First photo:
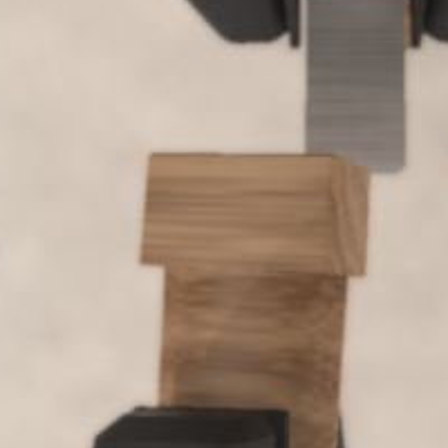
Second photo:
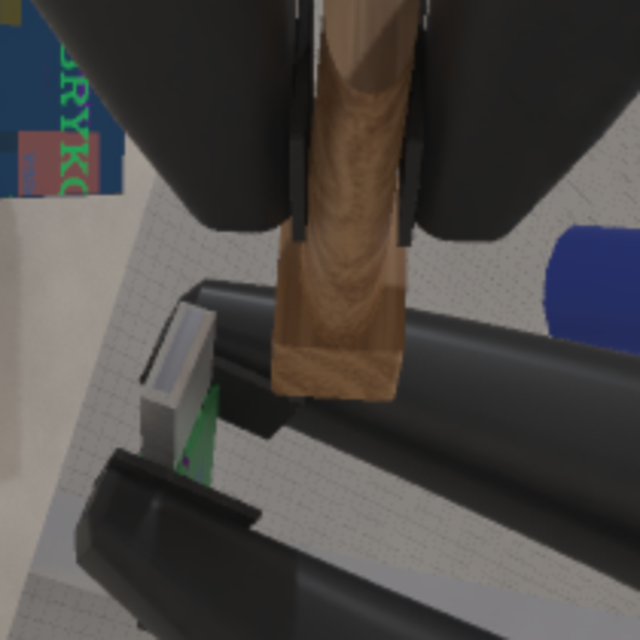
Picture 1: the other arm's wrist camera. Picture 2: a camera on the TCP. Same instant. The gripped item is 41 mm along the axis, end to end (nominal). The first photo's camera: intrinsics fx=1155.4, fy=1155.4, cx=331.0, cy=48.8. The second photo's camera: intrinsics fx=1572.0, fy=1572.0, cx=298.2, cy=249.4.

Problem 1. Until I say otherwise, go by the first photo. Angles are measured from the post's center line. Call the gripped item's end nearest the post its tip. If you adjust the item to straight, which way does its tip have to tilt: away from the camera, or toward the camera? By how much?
Away from the camera, 3.8 degrees
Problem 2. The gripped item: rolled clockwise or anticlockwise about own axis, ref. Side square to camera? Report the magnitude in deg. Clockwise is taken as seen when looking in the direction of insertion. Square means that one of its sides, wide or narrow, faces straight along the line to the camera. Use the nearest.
21.5° anticlockwise
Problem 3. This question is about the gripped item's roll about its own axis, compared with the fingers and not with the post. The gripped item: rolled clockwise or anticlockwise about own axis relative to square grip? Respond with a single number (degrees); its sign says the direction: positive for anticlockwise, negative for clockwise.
+0.2
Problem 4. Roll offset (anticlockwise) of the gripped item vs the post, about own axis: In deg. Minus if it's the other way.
+16.4
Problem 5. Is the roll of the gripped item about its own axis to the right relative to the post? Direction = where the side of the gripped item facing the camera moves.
No
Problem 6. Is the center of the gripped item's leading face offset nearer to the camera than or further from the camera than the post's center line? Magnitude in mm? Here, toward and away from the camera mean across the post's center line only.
11 mm nearer
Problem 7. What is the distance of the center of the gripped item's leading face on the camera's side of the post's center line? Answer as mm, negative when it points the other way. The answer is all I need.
+11
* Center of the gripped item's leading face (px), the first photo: [261, 161]
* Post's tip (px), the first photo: [355, 174]
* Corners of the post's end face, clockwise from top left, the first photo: [313, 173], [398, 173], [397, 176], [314, 176]
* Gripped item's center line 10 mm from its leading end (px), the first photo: [253, 282]
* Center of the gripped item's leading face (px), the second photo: [336, 311]
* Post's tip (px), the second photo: [178, 350]
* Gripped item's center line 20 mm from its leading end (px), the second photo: [351, 183]
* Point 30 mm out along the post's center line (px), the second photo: [183, 174]
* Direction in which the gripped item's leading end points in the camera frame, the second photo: [-0.03, 0.51, 0.86]
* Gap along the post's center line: 1 mm
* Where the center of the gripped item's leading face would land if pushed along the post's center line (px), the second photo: [335, 315]
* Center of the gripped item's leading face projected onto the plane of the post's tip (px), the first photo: [261, 151]
